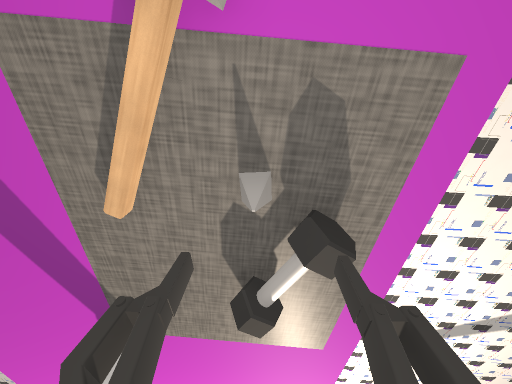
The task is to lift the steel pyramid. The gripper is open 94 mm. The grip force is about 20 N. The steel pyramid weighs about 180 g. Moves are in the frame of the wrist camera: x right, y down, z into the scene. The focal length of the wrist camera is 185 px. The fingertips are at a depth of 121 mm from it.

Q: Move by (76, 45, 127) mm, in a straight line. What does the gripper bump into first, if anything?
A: The dumbbell

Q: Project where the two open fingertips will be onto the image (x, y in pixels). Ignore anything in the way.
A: (281, 259) and (352, 260)

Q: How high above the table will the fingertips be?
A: 9 mm
